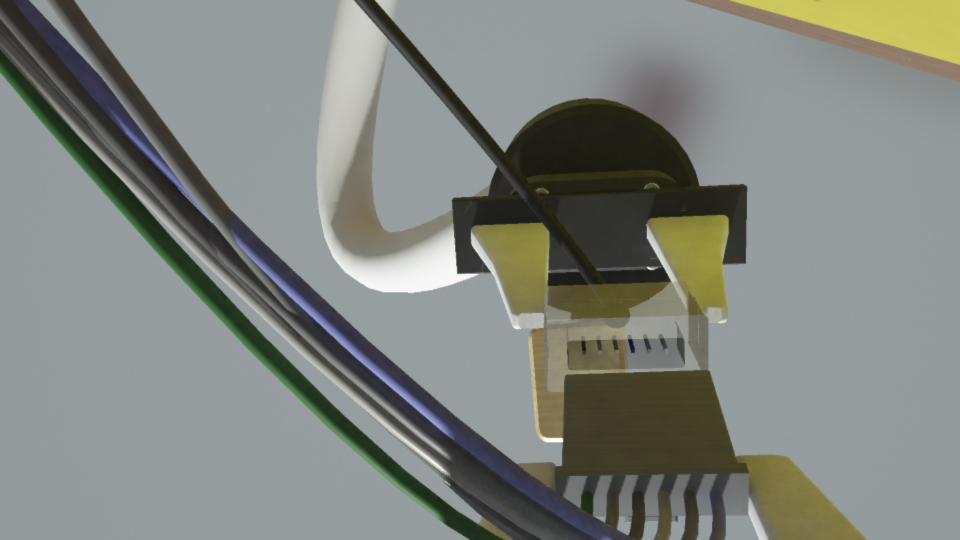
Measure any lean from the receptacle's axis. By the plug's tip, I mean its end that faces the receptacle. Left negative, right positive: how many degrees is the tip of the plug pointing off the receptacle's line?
3°

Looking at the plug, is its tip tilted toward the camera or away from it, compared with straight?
toward

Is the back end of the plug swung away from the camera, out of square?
Yes

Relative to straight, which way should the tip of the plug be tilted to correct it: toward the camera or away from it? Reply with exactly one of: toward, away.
away

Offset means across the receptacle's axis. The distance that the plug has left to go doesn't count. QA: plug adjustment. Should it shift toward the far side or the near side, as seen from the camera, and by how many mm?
Far side, 6 mm

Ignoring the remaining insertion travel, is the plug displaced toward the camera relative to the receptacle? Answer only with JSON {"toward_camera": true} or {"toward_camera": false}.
{"toward_camera": true}

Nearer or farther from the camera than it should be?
nearer
